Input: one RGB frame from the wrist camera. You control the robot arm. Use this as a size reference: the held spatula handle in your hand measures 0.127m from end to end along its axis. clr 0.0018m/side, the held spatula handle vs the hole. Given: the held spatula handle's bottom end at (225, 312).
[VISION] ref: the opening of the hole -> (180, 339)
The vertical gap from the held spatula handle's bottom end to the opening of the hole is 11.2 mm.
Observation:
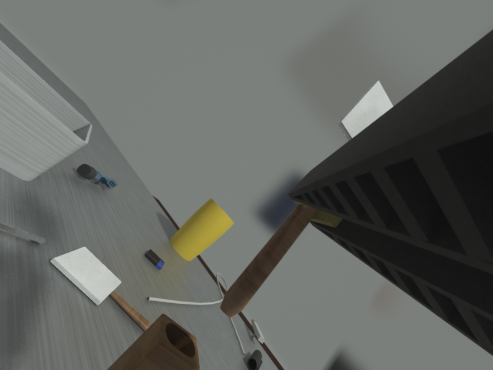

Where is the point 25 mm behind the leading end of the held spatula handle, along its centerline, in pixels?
(273, 251)
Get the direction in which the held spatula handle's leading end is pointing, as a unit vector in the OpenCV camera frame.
[-0.67, 0.67, -0.32]
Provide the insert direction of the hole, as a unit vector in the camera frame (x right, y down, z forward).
[-0.71, 0.66, -0.24]
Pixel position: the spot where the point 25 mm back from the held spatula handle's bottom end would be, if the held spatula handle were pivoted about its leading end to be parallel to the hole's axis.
(277, 254)
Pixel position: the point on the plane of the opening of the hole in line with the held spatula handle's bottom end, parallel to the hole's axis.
(198, 342)
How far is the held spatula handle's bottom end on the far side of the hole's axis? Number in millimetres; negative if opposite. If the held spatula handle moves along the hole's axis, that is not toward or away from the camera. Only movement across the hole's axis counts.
7.4
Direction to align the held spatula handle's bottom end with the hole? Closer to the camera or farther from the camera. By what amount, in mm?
7.4 mm closer
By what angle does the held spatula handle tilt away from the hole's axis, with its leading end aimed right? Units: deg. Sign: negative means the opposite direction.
3
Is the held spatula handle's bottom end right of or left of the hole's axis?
right
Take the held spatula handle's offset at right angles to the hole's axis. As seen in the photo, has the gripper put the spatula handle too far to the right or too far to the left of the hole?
It has put it too far to the right.
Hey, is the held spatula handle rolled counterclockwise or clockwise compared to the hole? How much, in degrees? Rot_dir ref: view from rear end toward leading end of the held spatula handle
4° clockwise
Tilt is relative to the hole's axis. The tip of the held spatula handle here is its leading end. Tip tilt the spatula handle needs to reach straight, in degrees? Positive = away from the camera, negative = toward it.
+4°
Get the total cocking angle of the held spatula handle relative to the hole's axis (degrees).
5
